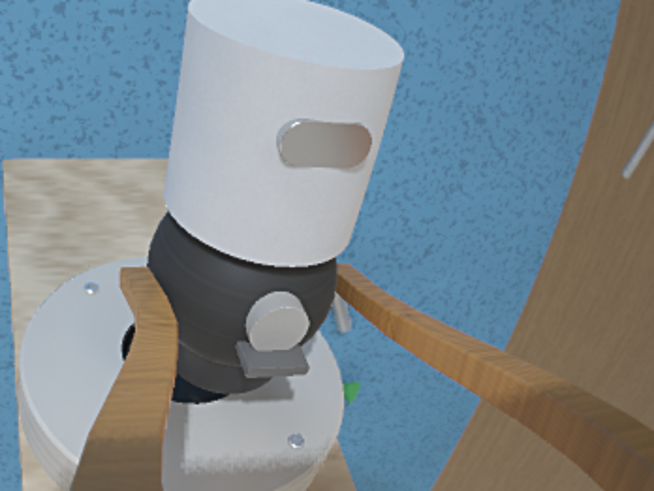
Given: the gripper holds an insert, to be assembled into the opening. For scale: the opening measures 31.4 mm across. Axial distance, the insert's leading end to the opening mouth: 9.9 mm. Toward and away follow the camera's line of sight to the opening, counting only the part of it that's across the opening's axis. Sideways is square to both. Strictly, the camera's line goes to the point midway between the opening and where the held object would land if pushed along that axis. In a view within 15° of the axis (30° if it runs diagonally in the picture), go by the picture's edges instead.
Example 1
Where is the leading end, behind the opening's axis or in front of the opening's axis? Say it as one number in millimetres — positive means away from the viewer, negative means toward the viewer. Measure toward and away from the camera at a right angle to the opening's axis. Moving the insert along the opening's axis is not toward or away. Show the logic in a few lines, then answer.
Leading end at (220, 350), opening at (184, 353)
Gap along the axis ≈ 9.9 mm
Pushed straight in, it lands at (211, 377)
Its miss has a component of 15.7 px toward the viewer
Scale that way ≈ 2.89 px/mm
Offset = 15.7 / 2.89 = 5.4 mm
=> -5.4
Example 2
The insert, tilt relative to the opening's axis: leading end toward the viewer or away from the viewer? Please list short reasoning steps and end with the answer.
Leading end at (220, 350)
50 mm back along its center line: (268, 164)
If it were straight, that would be at (269, 169)
The difference has a component of 4.7 px away from the viewer
At about 2.51 px/mm, that's 4.7 / 2.51 = 1.9 mm
Its rear end leans asin(1.9 / 50) = 2° that way, so its leading end points toward the viewer
=> toward
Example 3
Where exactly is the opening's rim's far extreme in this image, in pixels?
(196, 313)
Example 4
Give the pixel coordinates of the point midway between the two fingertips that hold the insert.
(238, 271)
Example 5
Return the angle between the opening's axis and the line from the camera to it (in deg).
45°
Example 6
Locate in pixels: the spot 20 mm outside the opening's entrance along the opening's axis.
(199, 294)
